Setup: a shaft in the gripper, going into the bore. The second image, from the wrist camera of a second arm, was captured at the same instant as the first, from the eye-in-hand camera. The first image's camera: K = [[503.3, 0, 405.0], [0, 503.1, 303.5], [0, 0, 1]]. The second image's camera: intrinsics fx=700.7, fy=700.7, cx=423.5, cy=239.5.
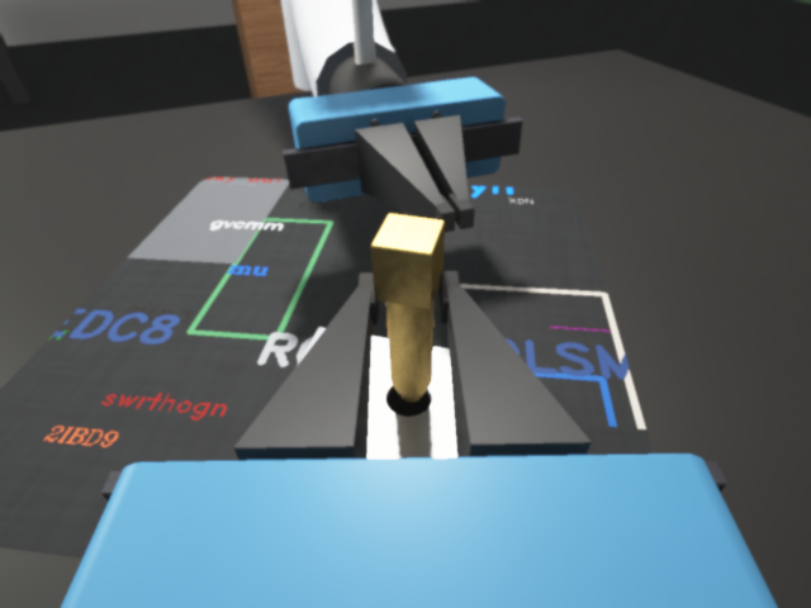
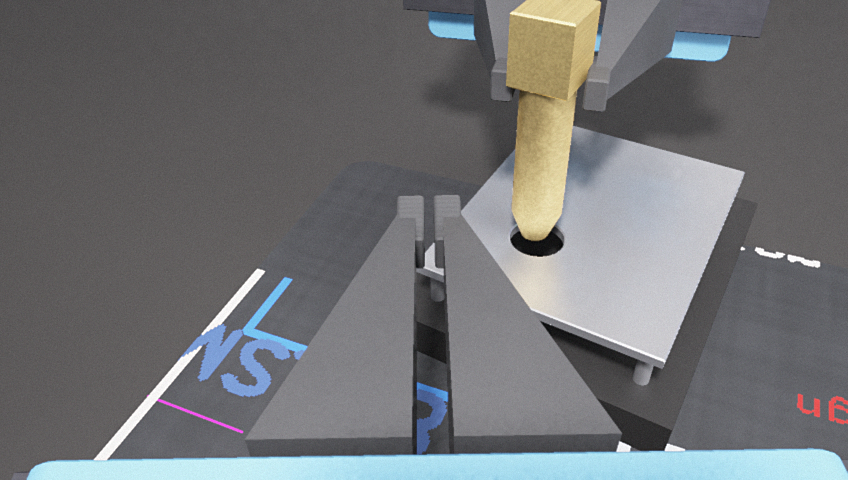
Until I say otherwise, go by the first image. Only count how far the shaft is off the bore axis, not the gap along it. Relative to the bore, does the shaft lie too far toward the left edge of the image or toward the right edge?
It lies too far toward the right edge.
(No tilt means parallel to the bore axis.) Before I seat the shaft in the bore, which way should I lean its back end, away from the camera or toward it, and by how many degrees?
Away from the camera, by 2 degrees.
